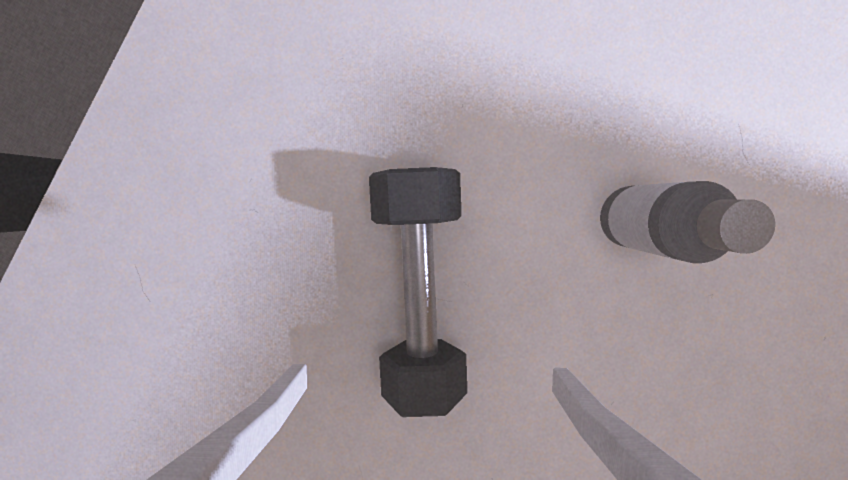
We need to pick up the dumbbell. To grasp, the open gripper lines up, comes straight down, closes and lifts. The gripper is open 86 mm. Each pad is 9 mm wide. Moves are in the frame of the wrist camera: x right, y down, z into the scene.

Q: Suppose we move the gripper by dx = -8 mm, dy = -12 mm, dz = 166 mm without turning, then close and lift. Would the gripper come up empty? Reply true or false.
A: false

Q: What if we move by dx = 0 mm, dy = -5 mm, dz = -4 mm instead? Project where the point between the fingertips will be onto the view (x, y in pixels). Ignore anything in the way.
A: (429, 367)

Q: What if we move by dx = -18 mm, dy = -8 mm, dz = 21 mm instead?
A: (384, 341)

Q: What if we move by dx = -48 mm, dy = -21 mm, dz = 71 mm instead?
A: (337, 291)

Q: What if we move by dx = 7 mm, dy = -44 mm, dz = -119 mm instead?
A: (615, 349)
